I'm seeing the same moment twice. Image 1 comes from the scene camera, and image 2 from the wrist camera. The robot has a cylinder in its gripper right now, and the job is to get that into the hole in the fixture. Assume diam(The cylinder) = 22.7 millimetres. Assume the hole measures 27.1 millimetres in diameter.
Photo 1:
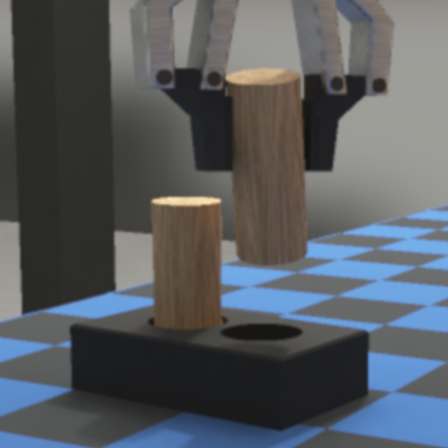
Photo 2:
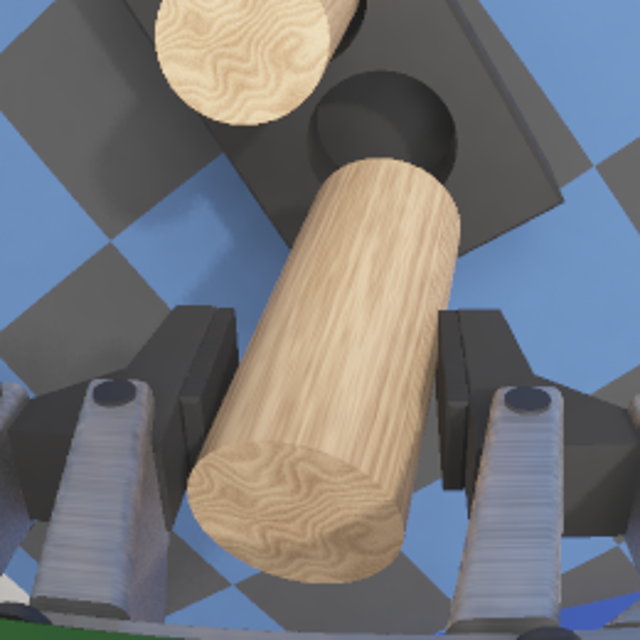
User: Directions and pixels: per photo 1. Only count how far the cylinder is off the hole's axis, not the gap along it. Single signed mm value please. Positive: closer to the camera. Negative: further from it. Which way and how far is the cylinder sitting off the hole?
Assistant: 3
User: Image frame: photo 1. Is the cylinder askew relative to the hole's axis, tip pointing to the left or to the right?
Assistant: Right
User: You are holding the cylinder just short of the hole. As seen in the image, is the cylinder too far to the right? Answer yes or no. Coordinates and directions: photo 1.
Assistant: Yes
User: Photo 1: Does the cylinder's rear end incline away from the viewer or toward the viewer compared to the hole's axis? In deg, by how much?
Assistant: Toward, 11°
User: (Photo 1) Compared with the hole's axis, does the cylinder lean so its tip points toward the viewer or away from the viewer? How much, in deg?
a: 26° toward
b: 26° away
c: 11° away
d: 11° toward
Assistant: c
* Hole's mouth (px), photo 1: (261, 332)
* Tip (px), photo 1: (272, 252)
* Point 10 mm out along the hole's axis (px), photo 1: (261, 301)
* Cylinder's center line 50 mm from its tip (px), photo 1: (264, 99)
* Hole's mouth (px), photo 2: (381, 144)
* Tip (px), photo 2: (385, 225)
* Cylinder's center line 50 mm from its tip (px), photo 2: (309, 469)
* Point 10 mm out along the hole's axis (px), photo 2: (378, 162)
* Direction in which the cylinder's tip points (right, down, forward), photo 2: [0.17, -0.54, 0.83]
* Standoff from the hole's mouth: 27 mm
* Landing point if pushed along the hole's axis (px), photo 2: (392, 168)
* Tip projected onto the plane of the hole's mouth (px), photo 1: (272, 334)
